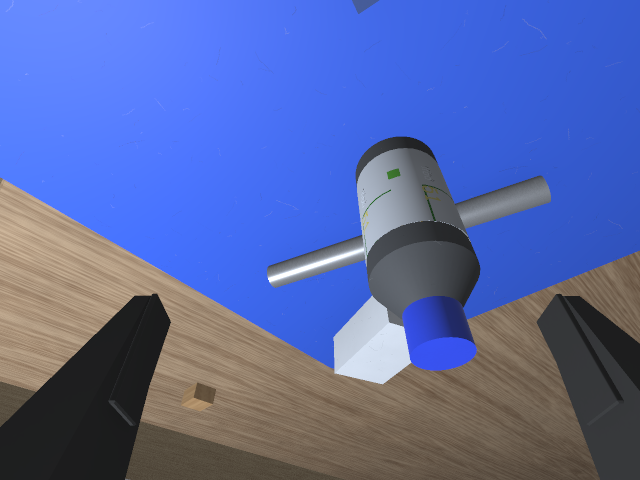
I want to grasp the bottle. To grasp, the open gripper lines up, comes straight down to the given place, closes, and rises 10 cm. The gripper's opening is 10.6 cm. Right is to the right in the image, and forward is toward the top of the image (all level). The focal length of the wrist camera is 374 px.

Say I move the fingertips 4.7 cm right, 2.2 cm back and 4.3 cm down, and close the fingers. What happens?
The fingers miss it, and close on air.

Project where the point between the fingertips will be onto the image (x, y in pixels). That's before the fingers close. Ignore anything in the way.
(460, 251)

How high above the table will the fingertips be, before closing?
11.5 cm

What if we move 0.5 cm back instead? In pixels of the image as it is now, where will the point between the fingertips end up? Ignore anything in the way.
(353, 319)

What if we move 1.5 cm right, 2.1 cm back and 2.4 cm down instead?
(386, 286)
